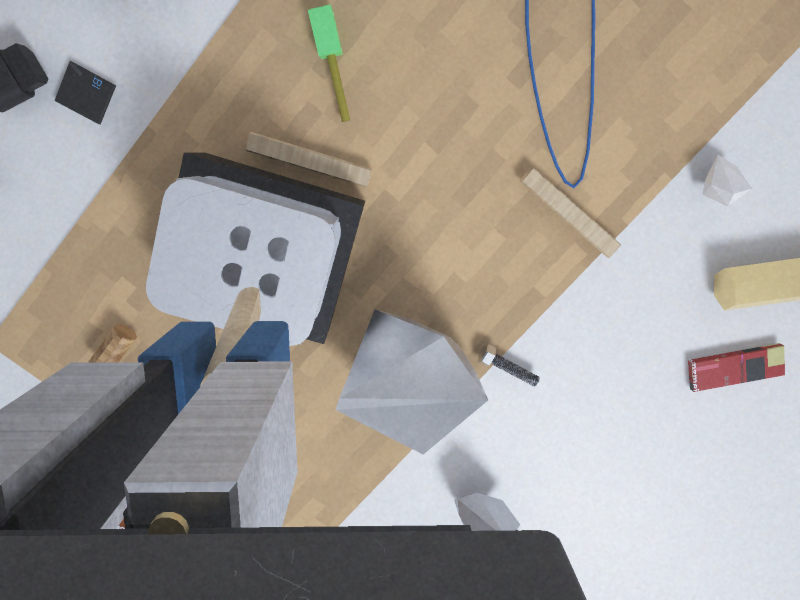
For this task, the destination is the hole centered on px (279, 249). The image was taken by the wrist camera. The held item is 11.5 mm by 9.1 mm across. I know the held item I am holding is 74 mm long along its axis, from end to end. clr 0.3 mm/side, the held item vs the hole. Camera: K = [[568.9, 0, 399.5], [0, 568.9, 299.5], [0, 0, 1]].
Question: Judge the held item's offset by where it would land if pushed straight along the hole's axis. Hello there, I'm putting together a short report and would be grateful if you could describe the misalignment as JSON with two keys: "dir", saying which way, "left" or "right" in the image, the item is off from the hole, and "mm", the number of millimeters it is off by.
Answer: {"dir": "right", "mm": 1.2}
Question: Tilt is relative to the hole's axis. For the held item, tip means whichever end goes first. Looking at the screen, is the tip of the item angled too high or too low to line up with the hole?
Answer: Too high
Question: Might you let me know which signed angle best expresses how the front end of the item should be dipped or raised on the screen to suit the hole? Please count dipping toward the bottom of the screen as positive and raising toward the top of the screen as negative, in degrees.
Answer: +4°
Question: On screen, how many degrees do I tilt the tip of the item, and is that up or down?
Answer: 4°, down
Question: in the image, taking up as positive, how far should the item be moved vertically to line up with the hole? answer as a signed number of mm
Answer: +9.2 mm
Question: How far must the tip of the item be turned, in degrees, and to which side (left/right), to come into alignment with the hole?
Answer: 7 degrees, right
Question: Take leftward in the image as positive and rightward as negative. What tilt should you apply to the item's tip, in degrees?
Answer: -7°
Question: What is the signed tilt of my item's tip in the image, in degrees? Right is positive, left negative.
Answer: -7°
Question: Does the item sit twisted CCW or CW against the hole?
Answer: It sits twisted 17° CCW.
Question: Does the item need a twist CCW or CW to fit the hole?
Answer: It needs a 17° twist CW.
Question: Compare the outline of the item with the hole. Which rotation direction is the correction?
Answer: Clockwise
